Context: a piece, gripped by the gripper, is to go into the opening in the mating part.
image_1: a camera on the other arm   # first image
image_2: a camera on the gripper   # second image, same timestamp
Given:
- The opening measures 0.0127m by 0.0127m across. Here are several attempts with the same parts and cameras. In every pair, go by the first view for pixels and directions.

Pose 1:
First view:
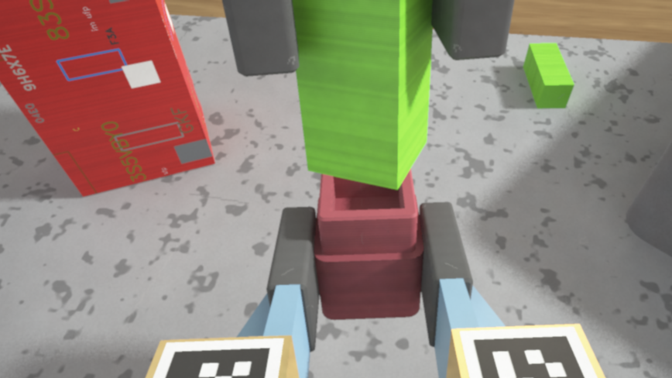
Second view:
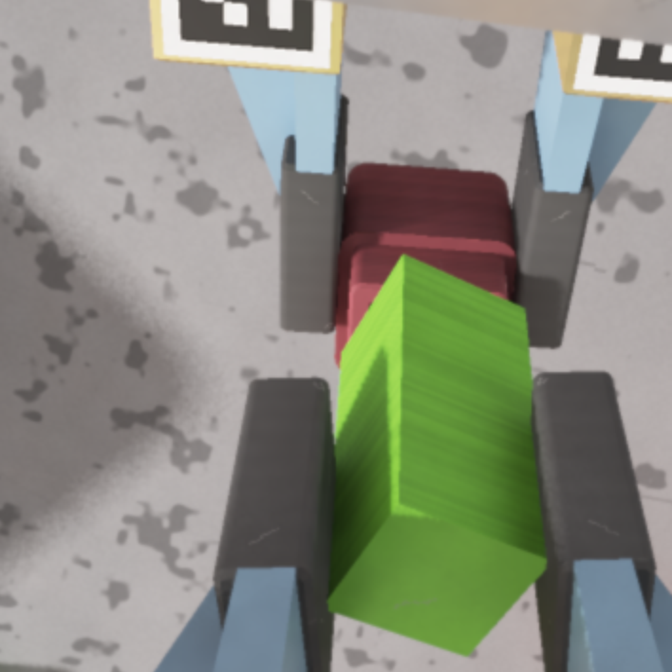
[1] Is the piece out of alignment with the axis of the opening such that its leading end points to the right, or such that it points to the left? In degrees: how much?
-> 0 deg
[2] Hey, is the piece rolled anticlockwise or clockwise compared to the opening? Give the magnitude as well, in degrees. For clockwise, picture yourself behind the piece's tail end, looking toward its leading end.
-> Clockwise, 23 deg
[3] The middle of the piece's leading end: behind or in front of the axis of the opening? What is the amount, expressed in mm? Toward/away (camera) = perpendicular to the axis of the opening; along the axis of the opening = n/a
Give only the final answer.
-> In front, 14.4 mm
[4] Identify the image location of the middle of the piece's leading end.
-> [369, 155]
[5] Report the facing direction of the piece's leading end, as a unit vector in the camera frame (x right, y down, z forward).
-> [0.01, 0.78, 0.63]

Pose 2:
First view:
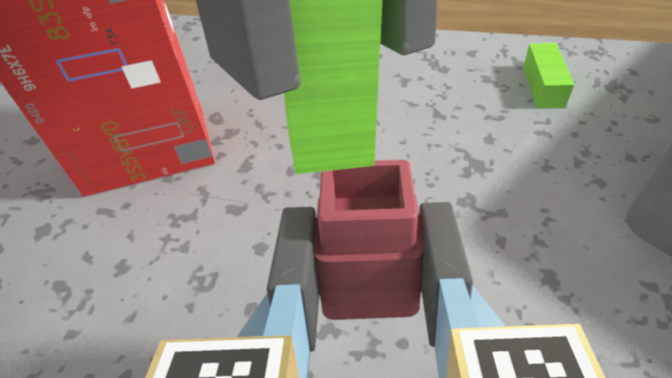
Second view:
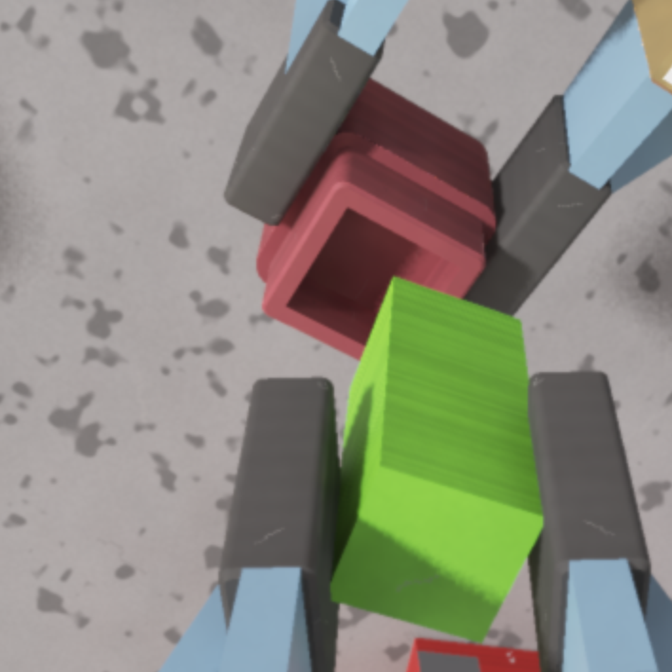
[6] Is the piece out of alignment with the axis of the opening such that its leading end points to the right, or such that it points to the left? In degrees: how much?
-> Left, 3 deg
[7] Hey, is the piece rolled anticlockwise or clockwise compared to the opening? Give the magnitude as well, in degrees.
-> Anticlockwise, 11 deg
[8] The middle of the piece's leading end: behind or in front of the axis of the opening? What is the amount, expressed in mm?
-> In front, 1.6 mm
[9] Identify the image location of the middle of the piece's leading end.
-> [329, 146]
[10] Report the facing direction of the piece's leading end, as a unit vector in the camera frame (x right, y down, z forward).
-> [-0.04, 0.71, 0.70]

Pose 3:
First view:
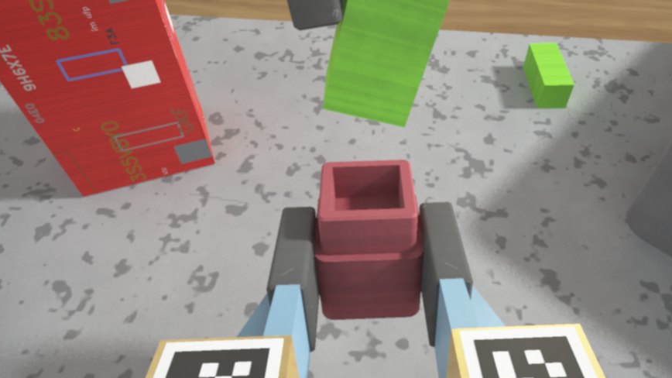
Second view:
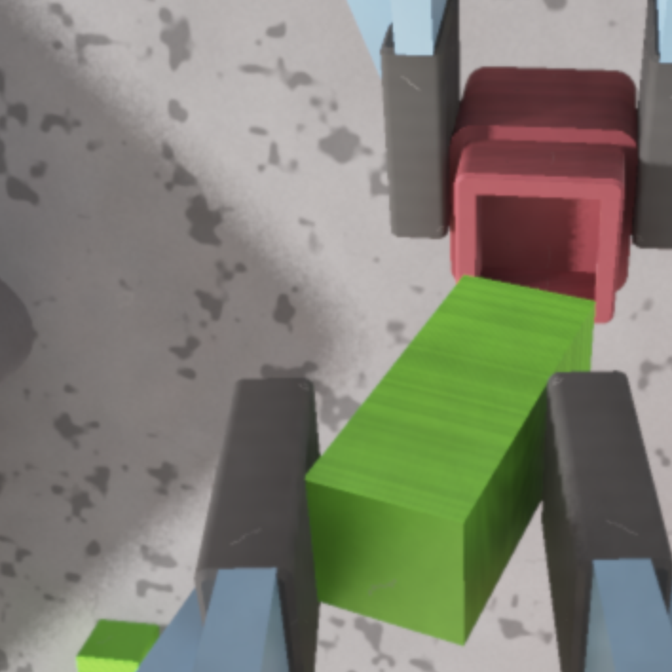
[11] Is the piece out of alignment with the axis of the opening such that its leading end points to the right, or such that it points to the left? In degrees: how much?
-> Left, 16 deg
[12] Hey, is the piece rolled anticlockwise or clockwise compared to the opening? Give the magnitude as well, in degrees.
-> 0 deg
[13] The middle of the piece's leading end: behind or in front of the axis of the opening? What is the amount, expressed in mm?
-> In front, 0.1 mm
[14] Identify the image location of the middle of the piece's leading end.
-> [363, 98]
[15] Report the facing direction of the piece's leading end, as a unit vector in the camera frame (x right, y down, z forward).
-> [-0.27, 0.73, 0.63]

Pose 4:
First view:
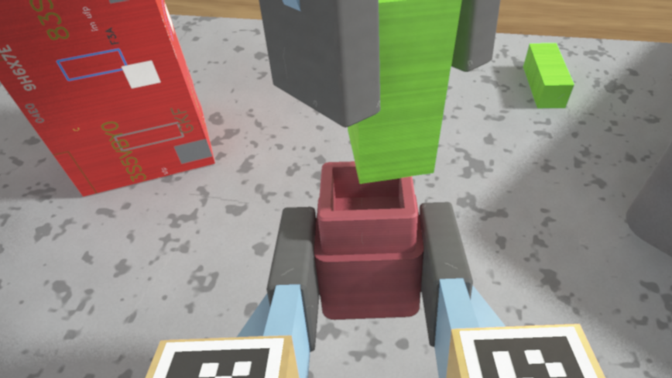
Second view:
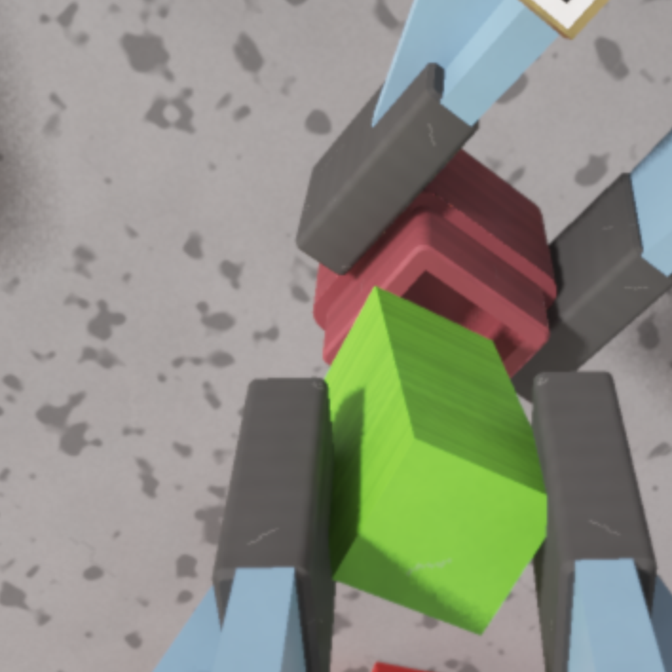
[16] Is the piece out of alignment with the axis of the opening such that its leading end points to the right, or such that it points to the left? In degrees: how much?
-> Left, 1 deg
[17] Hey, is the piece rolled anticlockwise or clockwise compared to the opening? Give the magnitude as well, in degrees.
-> Anticlockwise, 9 deg
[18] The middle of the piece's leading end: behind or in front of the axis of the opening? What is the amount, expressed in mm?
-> Behind, 0.1 mm
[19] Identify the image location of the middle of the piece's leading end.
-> [389, 151]
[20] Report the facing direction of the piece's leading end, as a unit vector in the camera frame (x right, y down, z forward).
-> [-0.02, 0.59, 0.80]
